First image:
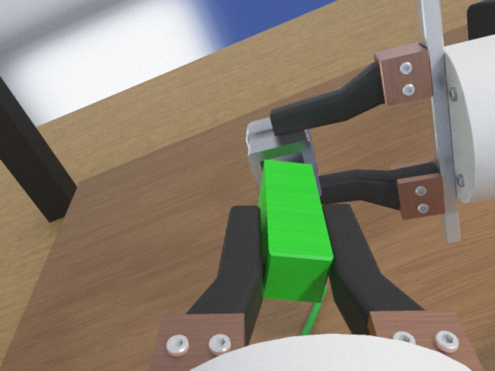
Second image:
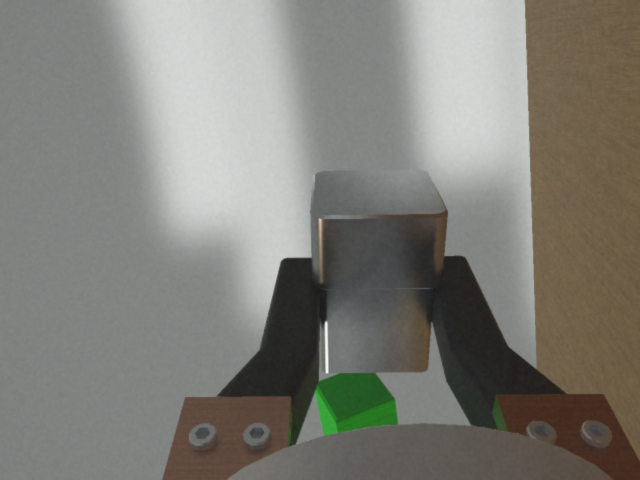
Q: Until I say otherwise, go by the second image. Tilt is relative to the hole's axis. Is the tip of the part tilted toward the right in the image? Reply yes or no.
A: no
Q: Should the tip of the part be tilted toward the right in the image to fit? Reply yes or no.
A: yes
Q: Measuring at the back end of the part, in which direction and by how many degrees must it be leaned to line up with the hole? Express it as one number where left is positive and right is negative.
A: +7°
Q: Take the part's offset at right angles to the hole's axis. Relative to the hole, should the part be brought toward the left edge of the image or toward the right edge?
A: It should be brought toward the right edge.
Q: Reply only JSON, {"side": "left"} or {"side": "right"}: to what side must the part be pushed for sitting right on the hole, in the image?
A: {"side": "right"}
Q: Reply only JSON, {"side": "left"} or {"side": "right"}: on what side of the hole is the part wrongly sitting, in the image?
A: {"side": "left"}
